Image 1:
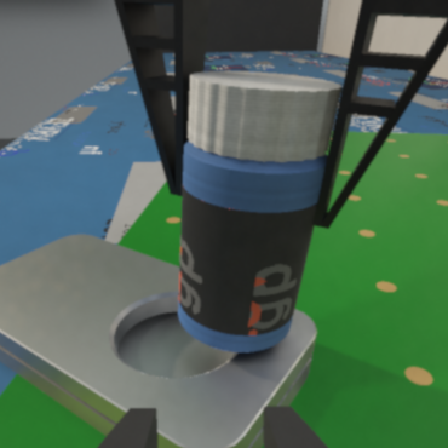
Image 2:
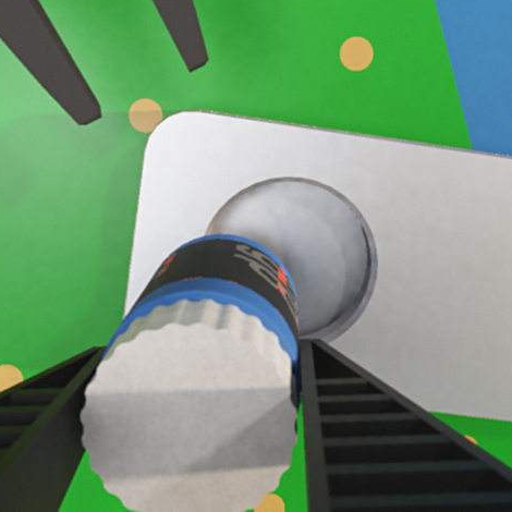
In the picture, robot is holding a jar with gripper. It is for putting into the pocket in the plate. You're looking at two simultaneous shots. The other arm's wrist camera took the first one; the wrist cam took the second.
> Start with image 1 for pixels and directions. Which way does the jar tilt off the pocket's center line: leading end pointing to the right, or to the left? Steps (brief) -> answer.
Leading end at (233,319)
50 mm back along its center line: (257,135)
If it were straight, that would be at (243,135)
The difference has a component of 14.7 px to the right
At about 4.65 px/mm, that's 14.7 / 4.65 = 3.2 mm
Its rear end leans asin(3.2 / 50) = 4° that way, so its leading end points to the left
Answer: left
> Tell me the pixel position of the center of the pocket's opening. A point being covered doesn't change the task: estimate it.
(177,328)
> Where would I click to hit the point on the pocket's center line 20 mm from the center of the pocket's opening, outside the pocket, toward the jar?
(174,268)
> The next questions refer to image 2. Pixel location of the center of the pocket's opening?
(288,266)
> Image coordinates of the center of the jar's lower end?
(223,304)
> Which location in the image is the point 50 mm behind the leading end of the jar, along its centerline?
(197,397)
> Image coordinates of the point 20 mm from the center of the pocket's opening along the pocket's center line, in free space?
(294,287)
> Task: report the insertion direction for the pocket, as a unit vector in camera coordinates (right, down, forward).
[-0.05, -0.15, 0.99]
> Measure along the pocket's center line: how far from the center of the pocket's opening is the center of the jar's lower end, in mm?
3.0 mm
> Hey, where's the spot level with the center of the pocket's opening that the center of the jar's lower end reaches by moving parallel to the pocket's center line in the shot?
(223,301)
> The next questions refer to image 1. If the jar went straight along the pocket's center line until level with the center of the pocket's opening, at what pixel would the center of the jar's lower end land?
(233,327)
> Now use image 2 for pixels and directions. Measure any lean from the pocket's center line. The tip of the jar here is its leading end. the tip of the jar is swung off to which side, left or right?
right
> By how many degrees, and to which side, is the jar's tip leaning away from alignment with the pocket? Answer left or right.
3 degrees, right
